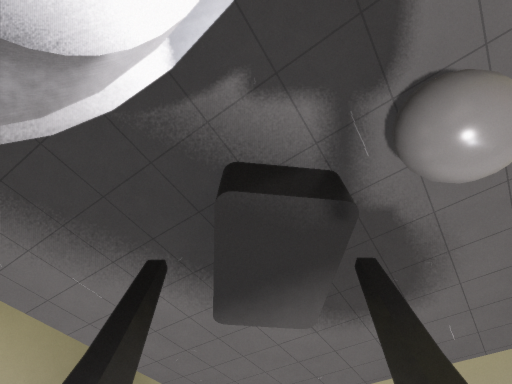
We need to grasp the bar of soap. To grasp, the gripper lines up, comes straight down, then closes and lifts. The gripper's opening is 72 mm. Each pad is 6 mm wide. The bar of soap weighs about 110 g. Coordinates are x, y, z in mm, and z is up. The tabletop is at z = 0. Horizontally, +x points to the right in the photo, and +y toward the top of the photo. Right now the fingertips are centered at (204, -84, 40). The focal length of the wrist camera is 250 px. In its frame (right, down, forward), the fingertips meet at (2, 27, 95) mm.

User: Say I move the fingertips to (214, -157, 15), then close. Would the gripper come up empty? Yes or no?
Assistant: Yes
